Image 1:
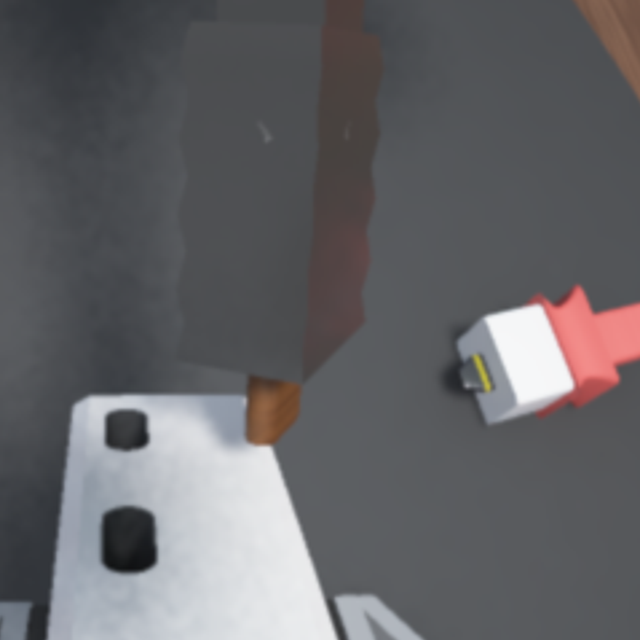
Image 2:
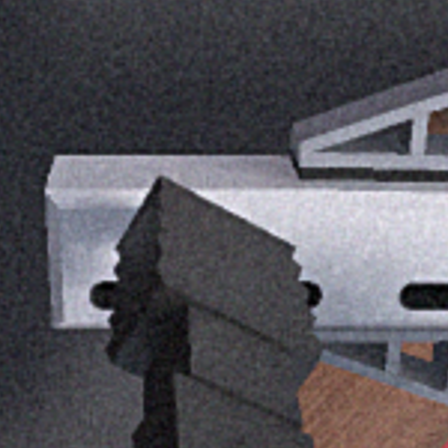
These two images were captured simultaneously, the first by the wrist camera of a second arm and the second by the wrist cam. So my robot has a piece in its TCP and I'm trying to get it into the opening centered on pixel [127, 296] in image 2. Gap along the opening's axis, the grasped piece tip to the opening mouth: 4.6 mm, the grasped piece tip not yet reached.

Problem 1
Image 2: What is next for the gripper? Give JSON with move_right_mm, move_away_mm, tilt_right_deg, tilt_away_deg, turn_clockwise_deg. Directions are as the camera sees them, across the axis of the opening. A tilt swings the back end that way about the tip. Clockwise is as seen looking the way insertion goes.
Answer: {"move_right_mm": -10.3, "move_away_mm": 13.6, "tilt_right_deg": 0, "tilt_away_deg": 0, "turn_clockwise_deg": -29}
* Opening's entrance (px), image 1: (126, 428)
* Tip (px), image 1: (272, 428)
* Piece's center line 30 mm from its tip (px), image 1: (290, 100)
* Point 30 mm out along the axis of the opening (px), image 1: (126, 138)
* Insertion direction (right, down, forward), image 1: [-0.01, 0.90, 0.44]
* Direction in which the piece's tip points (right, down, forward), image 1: [-0.01, 0.90, 0.44]
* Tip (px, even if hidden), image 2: (203, 219)
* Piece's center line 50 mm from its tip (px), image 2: (223, 444)
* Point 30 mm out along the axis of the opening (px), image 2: (119, 415)
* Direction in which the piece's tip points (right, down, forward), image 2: [-0.06, -0.49, 0.87]
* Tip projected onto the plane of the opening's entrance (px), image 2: (202, 206)
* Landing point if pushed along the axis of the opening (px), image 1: (269, 472)
